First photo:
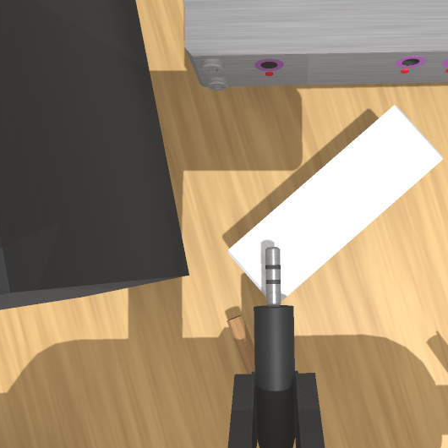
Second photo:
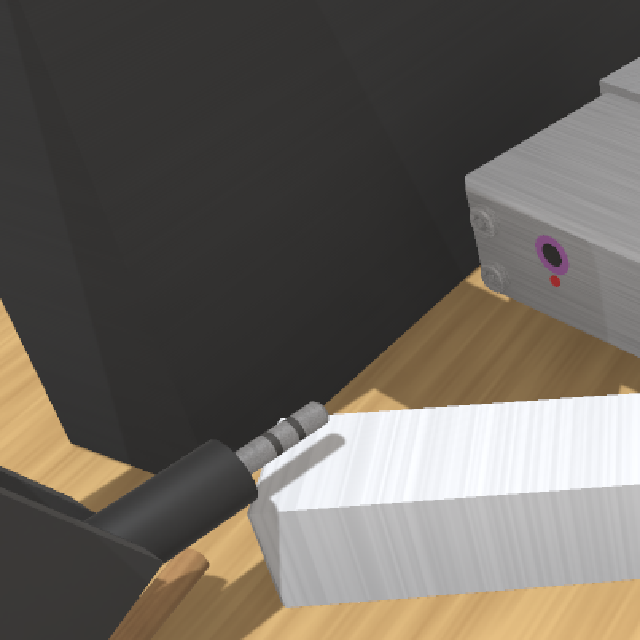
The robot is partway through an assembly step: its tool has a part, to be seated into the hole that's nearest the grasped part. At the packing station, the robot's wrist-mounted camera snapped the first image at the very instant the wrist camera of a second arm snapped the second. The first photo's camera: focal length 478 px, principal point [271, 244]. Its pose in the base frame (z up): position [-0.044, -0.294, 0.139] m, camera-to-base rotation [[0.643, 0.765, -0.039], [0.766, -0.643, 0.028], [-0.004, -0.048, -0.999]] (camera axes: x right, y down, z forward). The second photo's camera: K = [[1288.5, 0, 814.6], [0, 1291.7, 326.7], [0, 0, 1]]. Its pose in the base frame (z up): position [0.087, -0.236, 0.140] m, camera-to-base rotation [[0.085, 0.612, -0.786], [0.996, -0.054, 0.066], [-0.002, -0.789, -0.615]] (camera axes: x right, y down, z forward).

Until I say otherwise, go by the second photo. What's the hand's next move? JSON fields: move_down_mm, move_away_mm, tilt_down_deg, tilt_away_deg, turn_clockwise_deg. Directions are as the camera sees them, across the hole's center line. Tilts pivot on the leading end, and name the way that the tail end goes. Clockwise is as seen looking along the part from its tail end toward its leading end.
{"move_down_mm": 0.2, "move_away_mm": 0.2, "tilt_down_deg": 1, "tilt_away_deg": 0, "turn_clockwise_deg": 0}
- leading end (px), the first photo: [272, 247]
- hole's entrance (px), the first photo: [269, 65]
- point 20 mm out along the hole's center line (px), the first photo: [270, 146]
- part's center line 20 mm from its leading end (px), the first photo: [274, 332]
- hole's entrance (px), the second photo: [552, 255]
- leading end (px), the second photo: [322, 410]
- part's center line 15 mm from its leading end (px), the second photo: [225, 475]
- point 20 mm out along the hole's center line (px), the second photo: [457, 319]
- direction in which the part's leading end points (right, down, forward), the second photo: [0.56, -0.50, 0.66]
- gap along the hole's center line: 44 mm
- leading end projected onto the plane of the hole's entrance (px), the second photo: [552, 253]
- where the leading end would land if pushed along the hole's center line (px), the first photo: [269, 64]
